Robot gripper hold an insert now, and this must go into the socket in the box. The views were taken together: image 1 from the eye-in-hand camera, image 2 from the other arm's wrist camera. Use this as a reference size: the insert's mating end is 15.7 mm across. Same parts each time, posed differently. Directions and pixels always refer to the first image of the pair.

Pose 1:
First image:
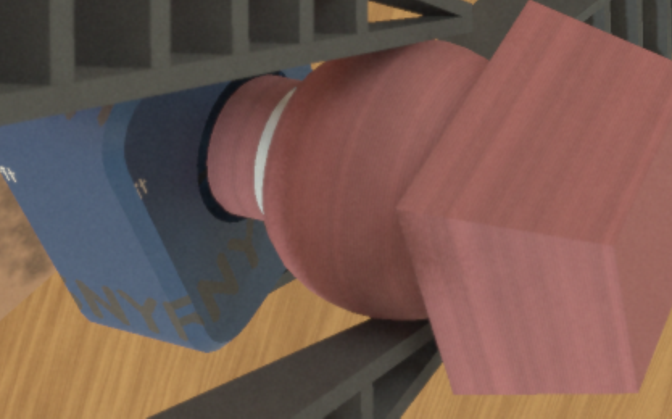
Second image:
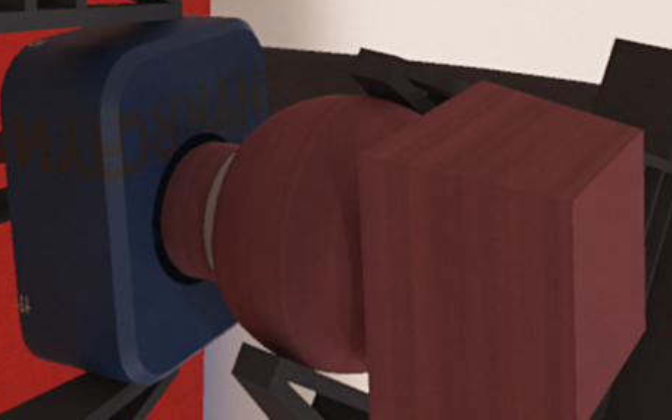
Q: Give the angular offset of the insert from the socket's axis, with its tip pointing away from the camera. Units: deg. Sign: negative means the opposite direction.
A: 0.0
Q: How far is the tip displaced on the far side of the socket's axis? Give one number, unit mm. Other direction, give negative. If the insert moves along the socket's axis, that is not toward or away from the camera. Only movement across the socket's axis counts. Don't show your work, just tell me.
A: 0.0
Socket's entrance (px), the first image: [250, 142]
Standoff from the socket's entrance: 0.2 mm

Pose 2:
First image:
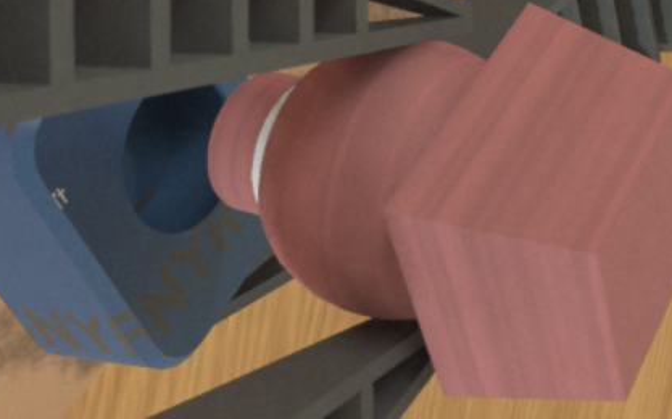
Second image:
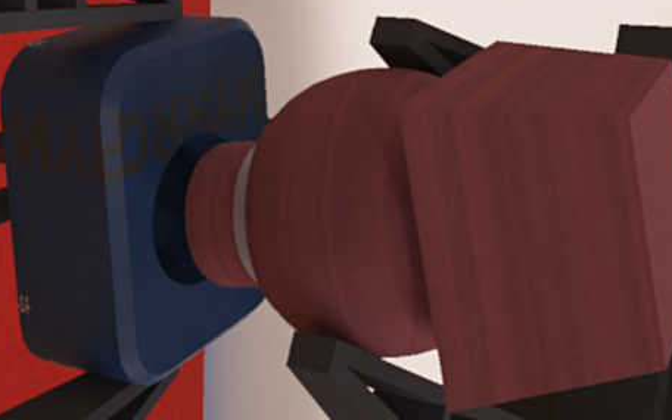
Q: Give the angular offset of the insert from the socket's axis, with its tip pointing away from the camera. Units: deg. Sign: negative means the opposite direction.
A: -2.1
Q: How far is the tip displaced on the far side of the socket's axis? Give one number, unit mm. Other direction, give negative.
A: 3.9
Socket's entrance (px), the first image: [182, 151]
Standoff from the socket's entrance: 6.2 mm

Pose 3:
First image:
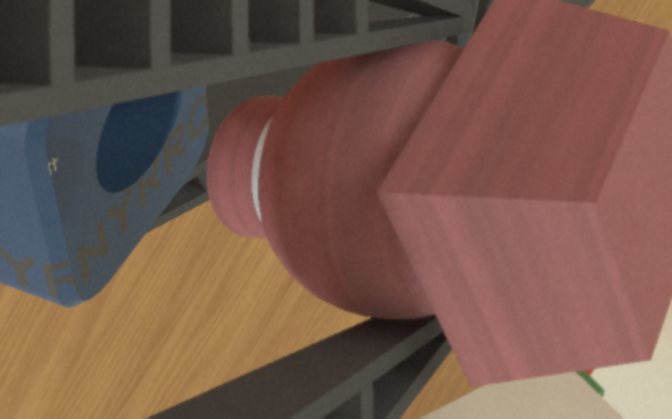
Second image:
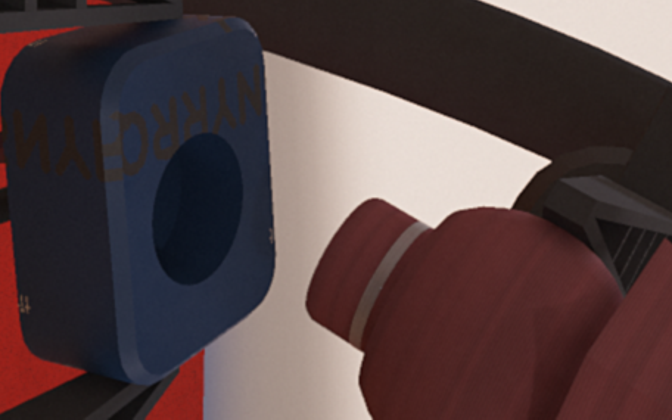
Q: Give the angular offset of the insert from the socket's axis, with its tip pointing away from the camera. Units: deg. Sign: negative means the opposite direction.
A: 19.8
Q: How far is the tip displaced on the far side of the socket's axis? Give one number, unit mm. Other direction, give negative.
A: -6.3
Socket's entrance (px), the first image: [142, 120]
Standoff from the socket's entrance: 16.8 mm
